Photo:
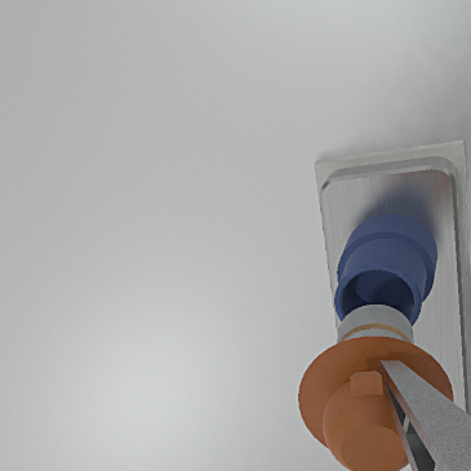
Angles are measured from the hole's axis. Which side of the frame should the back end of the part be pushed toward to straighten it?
Left
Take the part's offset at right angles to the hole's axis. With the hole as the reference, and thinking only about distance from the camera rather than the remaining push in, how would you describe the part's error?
Further from the camera than the target
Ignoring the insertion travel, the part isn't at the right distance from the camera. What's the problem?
It's too far from the camera.
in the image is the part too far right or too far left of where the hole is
too far right
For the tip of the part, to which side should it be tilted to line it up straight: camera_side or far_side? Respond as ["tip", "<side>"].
["tip", "camera_side"]
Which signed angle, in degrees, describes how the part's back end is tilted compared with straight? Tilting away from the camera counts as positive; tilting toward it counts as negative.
-2°
